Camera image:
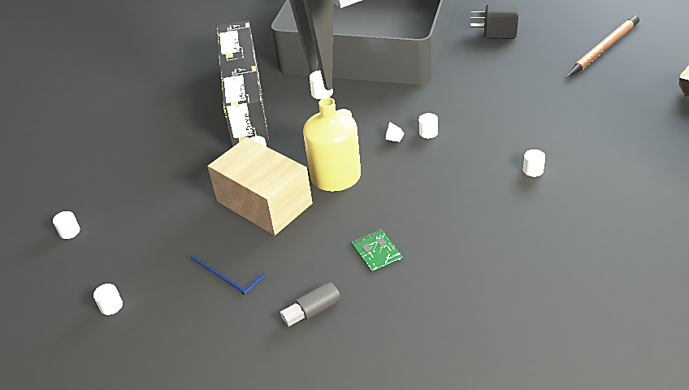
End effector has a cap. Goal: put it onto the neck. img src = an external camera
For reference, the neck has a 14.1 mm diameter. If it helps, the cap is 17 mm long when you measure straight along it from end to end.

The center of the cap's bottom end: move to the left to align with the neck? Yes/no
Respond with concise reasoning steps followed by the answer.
Lower end at (322, 93), neck at (326, 102)
Gap along the axis ≈ 11.5 mm
Pushed straight on, it lands at (323, 103)
Its miss has a component of 3.5 px to the left
Scale that way ≈ 1.14 px/mm
Offset = 3.5 / 1.14 = 3.1 mm
Final answer: No
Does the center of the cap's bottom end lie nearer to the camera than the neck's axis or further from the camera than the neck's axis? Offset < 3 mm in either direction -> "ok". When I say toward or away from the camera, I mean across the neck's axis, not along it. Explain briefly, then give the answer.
Lower end at (322, 93), neck at (326, 102)
Gap along the axis ≈ 11.5 mm
Pushed straight on, it lands at (323, 103)
Its miss has a component of 1.3 px nearer to the camera
Scale that way ≈ 0.67 px/mm
Offset = 1.3 / 0.67 = 1.9 mm
Final answer: ok
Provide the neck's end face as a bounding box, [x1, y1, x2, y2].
[318, 97, 334, 107]
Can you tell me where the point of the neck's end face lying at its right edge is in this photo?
(334, 101)
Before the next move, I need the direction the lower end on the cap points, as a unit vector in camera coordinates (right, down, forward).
[0.06, 0.73, 0.68]
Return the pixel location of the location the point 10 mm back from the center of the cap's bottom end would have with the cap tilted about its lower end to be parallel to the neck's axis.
(320, 83)
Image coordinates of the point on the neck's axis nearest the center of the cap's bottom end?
(325, 91)
